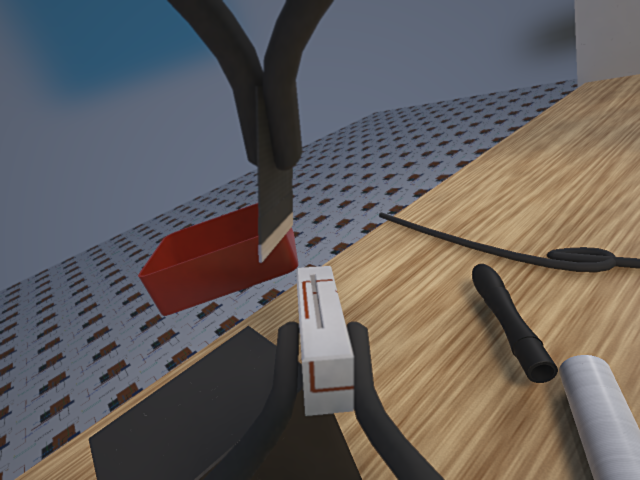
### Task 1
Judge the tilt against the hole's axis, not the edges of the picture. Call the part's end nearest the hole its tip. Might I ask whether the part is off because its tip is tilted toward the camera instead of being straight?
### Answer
Yes

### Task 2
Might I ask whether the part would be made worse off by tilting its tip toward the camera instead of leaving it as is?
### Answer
Yes

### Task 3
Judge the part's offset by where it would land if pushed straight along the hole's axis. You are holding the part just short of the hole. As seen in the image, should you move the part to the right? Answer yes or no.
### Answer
Yes

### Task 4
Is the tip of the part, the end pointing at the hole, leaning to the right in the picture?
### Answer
No

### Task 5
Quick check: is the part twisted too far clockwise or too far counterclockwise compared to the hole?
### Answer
clockwise

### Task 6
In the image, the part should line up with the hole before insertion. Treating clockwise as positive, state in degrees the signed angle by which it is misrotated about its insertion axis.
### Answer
+16.1°

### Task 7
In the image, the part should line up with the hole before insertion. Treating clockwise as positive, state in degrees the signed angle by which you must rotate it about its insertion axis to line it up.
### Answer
-16.1°
